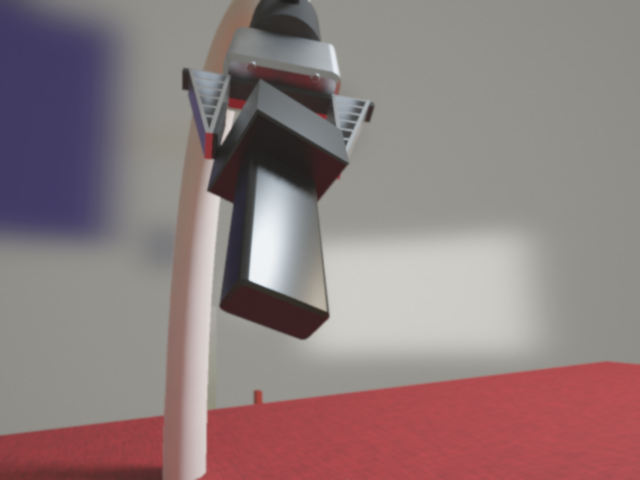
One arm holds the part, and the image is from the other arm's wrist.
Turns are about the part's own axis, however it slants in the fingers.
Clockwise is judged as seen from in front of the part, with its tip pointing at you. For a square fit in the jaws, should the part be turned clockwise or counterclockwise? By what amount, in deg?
23.1 deg counterclockwise
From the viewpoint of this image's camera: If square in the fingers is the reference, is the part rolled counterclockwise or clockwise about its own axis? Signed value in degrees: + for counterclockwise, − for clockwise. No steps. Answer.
-23.1
